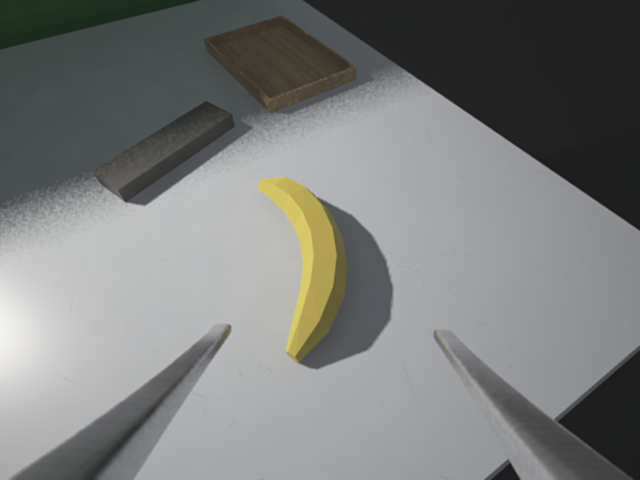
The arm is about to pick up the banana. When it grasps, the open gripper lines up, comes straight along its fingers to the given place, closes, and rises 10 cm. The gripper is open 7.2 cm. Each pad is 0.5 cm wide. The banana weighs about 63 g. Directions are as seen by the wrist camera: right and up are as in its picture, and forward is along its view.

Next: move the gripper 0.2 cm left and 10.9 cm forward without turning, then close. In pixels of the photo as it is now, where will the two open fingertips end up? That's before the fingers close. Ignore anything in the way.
(268, 288) and (379, 291)

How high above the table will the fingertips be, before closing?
0.7 cm

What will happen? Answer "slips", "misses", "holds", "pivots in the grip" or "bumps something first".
holds

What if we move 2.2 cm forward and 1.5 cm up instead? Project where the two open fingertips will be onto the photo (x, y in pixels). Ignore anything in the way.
(243, 279) and (417, 283)

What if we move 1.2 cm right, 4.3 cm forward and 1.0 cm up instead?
(278, 286) and (431, 289)

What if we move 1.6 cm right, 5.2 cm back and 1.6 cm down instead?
(246, 456) and (578, 469)

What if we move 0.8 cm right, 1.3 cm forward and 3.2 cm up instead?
(259, 239) and (443, 242)

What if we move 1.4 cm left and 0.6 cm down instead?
(193, 344) and (394, 350)

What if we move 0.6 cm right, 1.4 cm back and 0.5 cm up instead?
(238, 324) and (465, 330)

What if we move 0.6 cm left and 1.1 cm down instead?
(215, 359) and (417, 365)
